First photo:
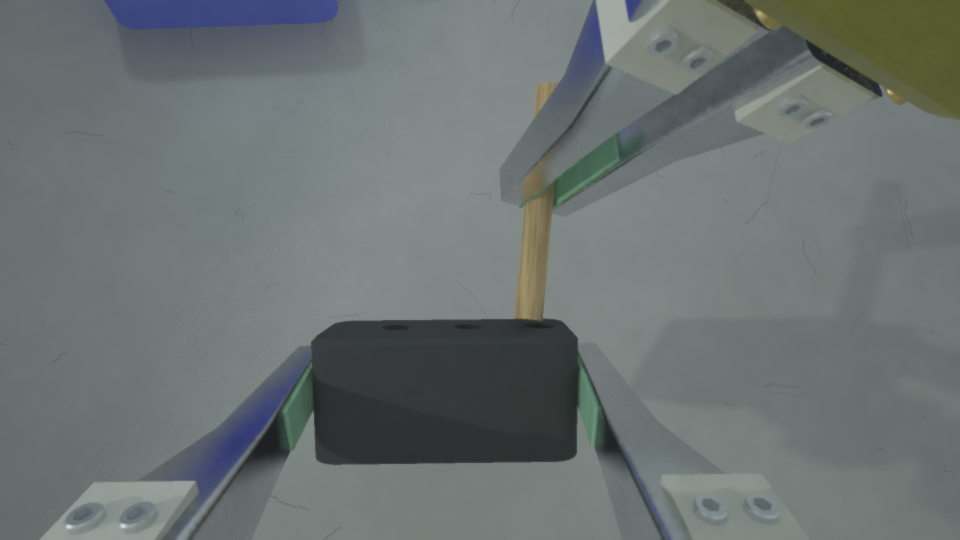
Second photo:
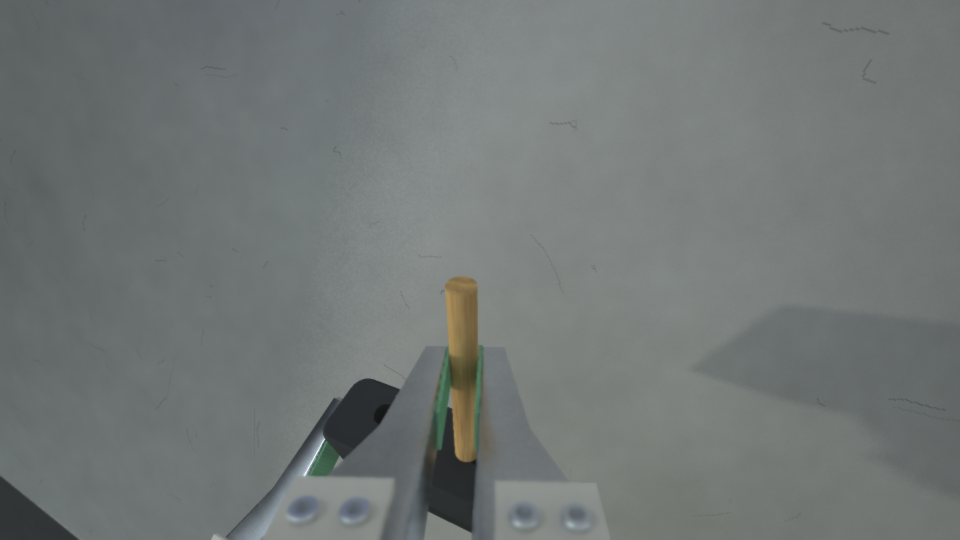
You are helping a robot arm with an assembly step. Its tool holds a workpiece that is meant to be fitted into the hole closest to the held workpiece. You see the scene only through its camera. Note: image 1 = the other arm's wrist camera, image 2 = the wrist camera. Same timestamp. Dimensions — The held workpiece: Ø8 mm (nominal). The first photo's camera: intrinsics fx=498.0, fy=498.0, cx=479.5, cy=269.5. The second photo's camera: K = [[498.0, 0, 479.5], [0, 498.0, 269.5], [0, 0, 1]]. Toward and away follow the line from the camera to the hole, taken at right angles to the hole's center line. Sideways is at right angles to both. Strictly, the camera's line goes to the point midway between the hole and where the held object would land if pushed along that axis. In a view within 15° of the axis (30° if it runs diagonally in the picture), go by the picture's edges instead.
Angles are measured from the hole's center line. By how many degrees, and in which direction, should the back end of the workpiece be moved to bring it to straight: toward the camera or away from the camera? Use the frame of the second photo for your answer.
2°, toward the camera
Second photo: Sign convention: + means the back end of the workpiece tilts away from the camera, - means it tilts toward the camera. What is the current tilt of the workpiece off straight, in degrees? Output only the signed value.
+2
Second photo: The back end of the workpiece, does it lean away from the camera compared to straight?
Yes
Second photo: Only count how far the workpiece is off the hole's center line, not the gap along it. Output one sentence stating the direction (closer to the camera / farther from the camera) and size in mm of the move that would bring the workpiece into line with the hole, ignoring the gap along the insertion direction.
Move it 1.7 mm closer to the camera.
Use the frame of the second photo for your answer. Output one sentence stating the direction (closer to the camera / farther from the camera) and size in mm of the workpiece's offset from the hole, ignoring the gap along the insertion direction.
The workpiece is 1.7 mm farther from the camera.
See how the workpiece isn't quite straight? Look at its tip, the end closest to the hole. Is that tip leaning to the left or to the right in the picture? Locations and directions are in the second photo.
Left
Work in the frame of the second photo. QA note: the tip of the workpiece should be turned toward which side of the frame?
Right
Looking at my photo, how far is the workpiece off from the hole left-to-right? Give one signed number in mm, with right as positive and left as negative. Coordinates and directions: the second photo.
-3.6 mm
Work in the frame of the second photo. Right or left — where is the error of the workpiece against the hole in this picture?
Left
